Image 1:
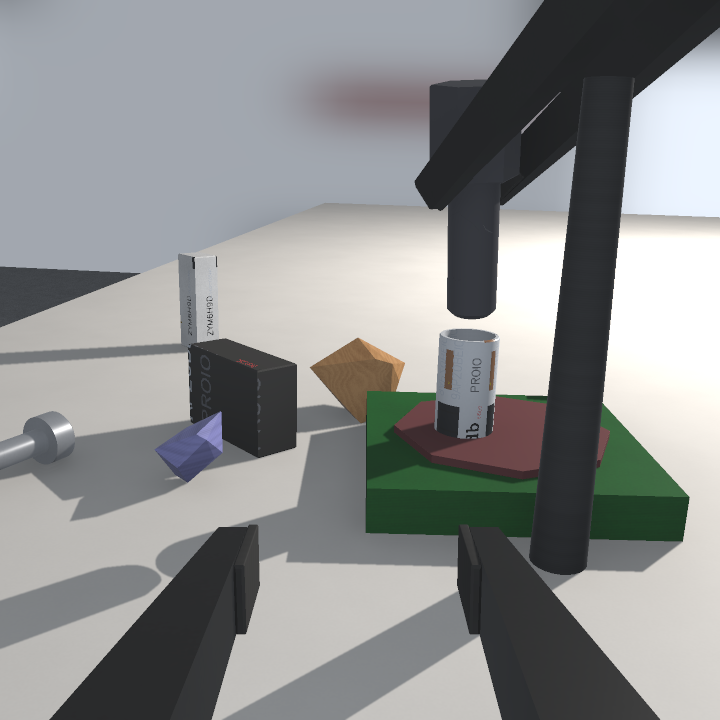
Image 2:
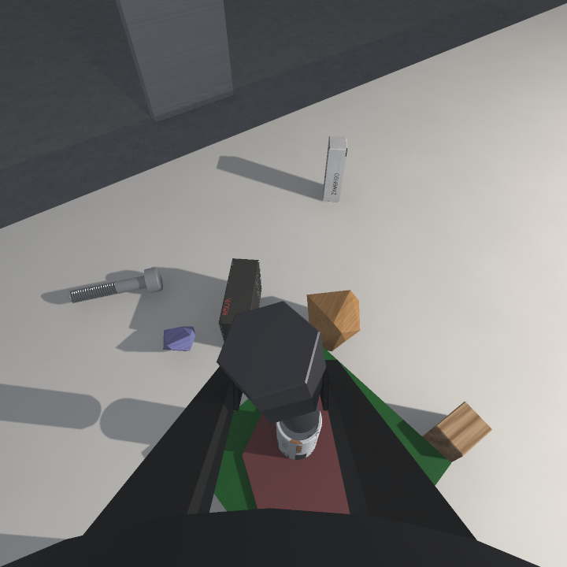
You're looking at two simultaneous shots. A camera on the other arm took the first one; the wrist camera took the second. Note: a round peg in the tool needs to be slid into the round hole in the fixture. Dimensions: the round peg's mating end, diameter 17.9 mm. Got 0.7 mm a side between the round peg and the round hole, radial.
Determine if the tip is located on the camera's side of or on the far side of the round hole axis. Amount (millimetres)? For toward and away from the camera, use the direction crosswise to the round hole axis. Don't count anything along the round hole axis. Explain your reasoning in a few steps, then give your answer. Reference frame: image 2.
Image 2: tip at (300, 413), round hole at (298, 419)
Image 1: tip at (471, 312), round hole at (469, 334)
Let g be the gap along the axis, d the offset away from image 2's camera, and s the offset to the right in image 2
s ≈ 0.5 mm
In image 2 it looks 2.6 mm out along the axis: 0.27 g + 0.96 d = 2.6
In image 1 it looks 8.2 mm out along the axis: 0.97 g + 0.16 d + 0.16 s = 8.2
Solving: g = 8.3 mm, d = 0.4 mm
Answer: 0.4 mm to the far side

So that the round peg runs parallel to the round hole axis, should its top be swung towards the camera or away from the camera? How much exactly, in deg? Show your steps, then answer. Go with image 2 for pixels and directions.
Tip at (300, 413)
50 mm back along its center line: (284, 379)
If it were straight, that would be at (306, 370)
The difference has a component of 11.3 px towards the camera
At about 2.72 px/mm, that's 11.3 / 2.72 = 4.2 mm
Its top leans asin(4.2 / 50) = 5° that way, so its tip points away from the camera
Answer: 5° away
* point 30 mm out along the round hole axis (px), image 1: (474, 253)
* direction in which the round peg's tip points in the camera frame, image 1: [0.04, 0.91, 0.41]
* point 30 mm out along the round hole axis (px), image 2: (301, 398)
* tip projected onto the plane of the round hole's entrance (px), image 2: (300, 418)
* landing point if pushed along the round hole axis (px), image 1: (469, 334)

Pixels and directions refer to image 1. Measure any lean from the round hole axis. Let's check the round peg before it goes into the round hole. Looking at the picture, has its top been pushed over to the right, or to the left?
Left

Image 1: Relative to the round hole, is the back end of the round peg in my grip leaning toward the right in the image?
No
